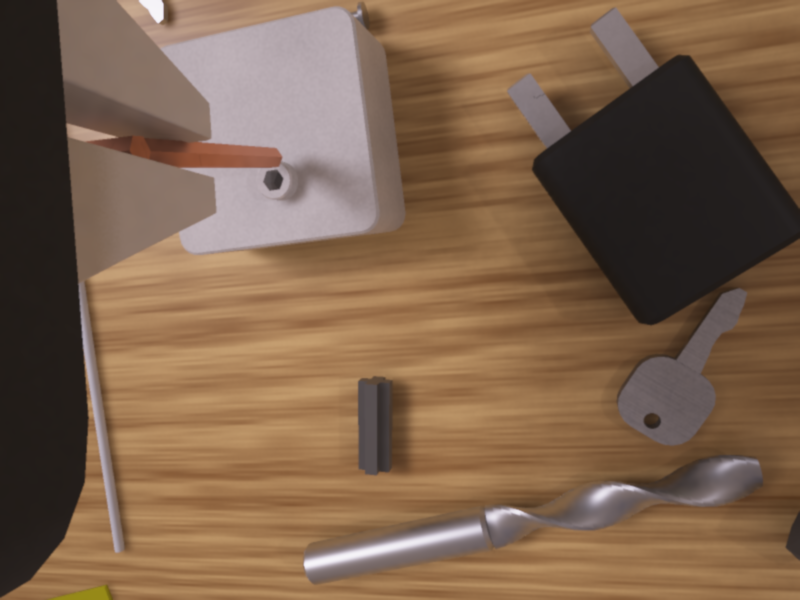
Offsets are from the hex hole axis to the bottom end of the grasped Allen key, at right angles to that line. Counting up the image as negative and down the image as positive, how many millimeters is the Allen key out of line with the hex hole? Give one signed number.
-4.7 mm

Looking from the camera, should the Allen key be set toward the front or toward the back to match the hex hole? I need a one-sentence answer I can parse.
It should be set toward the back.

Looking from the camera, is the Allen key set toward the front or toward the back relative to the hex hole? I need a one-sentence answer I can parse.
It is set toward the front.

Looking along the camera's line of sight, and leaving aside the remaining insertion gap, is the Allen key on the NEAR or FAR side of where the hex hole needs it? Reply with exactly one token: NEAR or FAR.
NEAR

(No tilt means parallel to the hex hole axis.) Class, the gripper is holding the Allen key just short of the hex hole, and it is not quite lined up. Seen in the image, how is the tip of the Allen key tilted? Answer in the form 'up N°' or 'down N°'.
up 4°

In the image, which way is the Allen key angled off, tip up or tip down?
Tip up
